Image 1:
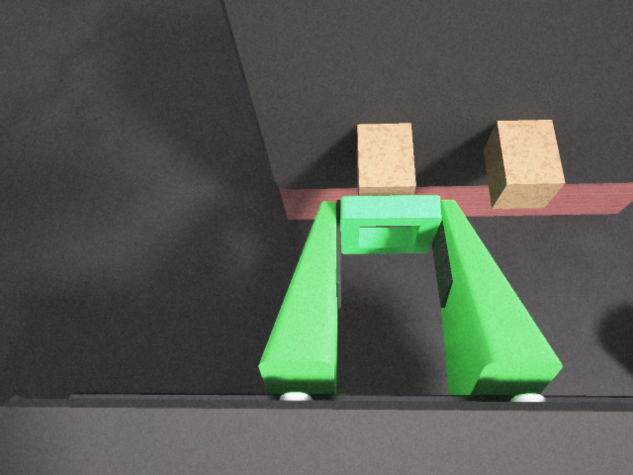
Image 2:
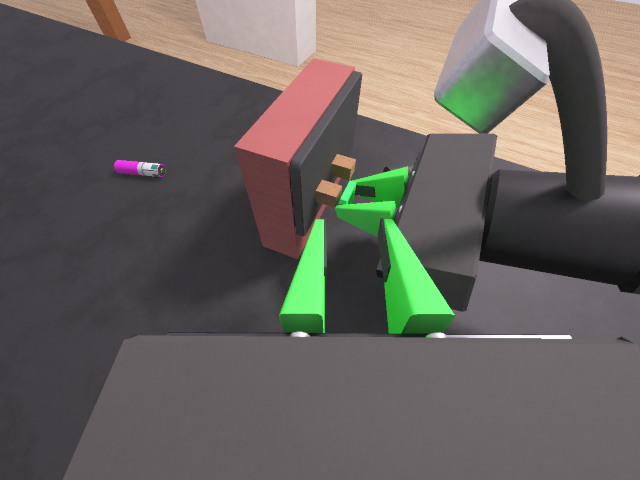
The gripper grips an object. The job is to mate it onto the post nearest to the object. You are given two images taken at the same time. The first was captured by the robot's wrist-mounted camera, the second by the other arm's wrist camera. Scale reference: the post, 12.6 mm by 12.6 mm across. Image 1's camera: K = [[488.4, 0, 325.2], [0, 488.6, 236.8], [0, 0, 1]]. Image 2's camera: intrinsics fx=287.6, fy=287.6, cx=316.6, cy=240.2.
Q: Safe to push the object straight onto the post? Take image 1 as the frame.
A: Yes. It's lined up and straight, so slide it straight on.
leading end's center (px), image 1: (386, 216)
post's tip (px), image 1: (385, 199)
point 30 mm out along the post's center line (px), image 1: (392, 326)
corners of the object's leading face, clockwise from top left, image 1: (340, 195), (440, 194), (425, 233), (341, 234)
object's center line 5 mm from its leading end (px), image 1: (387, 236)
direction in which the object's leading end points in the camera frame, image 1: [0.01, -0.92, 0.38]
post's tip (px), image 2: (338, 197)
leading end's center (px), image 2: (343, 198)
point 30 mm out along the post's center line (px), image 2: (376, 209)
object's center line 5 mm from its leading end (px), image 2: (350, 200)
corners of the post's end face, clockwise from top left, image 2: (342, 185), (341, 197), (335, 208), (336, 197)
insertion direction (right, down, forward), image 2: [-0.92, -0.33, 0.21]
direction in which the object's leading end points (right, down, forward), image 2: [-0.92, -0.33, 0.22]
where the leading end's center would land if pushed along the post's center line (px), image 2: (338, 197)
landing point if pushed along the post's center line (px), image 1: (385, 199)
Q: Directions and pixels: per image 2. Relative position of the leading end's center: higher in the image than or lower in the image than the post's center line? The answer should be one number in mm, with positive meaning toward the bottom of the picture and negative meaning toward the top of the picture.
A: 0.1
